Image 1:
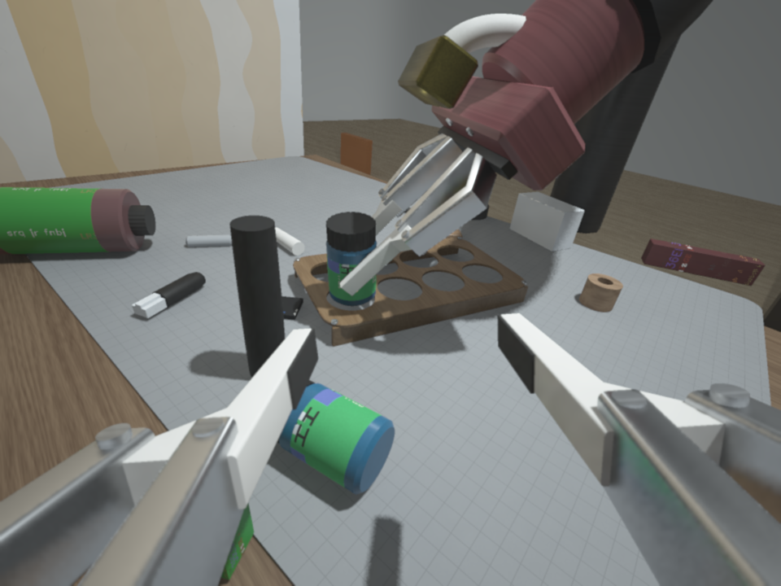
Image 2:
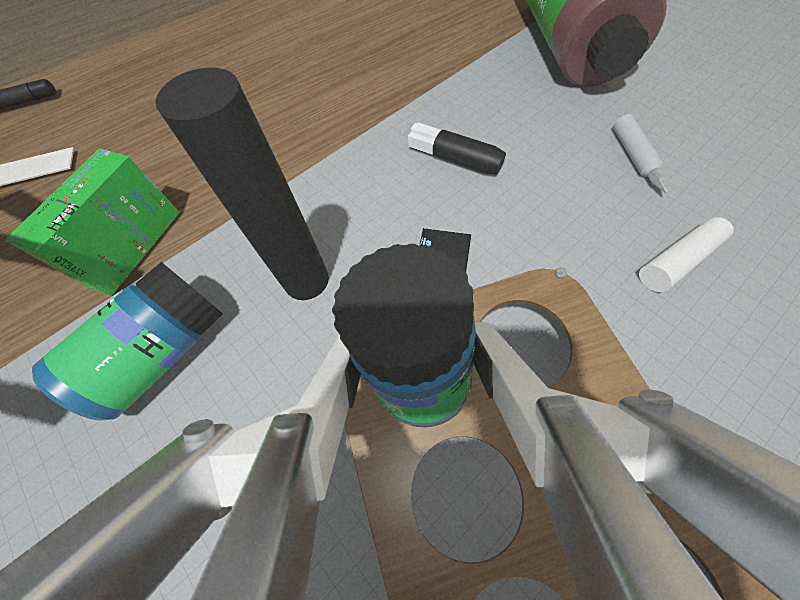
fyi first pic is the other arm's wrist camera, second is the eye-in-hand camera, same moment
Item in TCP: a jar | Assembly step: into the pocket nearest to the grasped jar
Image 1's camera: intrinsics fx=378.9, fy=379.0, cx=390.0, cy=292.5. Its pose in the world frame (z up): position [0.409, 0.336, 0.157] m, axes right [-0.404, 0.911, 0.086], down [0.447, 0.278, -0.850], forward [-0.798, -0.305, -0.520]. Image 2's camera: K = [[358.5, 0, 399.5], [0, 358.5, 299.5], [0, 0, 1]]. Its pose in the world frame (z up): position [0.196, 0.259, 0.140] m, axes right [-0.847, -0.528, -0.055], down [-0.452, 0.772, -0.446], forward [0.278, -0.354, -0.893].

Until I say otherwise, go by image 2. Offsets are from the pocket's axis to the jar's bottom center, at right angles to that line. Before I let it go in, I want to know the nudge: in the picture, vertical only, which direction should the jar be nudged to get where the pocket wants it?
Up
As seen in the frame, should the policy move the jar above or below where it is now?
Above
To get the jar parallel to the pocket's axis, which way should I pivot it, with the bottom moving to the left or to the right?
Left
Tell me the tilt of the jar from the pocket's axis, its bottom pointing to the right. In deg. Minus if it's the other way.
5
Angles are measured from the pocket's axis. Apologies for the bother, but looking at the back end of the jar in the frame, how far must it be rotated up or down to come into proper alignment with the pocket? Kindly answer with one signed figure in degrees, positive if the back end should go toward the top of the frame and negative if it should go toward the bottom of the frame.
-3°
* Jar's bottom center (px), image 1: (352, 293)
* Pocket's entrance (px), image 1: (351, 296)
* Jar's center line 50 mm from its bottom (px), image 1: (351, 228)
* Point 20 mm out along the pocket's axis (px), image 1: (351, 271)
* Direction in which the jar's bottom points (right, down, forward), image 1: [-0.04, 0.80, 0.60]
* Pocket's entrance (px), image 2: (423, 376)
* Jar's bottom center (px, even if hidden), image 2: (423, 378)
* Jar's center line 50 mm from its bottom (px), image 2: (403, 308)
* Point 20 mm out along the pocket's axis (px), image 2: (423, 359)
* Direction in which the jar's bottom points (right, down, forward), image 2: [0.14, 0.49, 0.86]
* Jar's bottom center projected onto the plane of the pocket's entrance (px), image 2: (423, 380)
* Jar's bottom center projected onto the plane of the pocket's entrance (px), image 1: (352, 296)
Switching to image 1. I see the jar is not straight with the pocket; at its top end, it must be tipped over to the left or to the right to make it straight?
It must be tipped to the right.
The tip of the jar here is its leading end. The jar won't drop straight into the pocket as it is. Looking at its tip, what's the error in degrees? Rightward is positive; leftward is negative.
+3°
